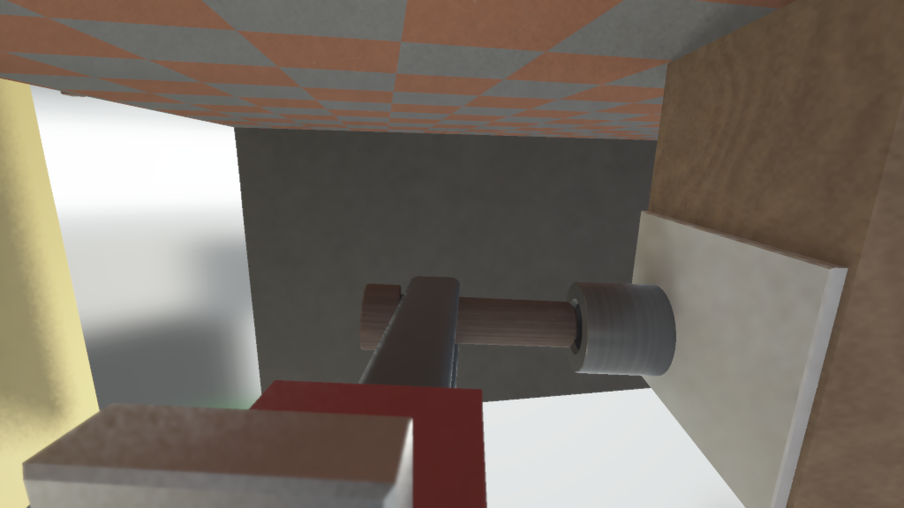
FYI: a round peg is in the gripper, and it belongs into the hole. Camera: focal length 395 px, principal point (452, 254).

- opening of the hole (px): (574, 326)
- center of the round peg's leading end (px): (570, 324)
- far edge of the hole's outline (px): (568, 326)
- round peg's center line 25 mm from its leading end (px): (507, 321)
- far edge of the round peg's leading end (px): (563, 324)
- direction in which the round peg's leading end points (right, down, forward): [0.99, 0.06, 0.10]
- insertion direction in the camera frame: [1.00, 0.03, -0.04]
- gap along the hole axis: 0.001 m
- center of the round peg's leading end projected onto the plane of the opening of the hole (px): (573, 324)
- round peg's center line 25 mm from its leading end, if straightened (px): (505, 322)
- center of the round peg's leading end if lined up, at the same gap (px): (571, 326)
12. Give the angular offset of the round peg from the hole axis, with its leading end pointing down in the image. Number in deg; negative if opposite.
0
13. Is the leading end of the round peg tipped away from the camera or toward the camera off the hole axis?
away
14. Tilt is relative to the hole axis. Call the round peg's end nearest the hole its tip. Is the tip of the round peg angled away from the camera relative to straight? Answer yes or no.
yes
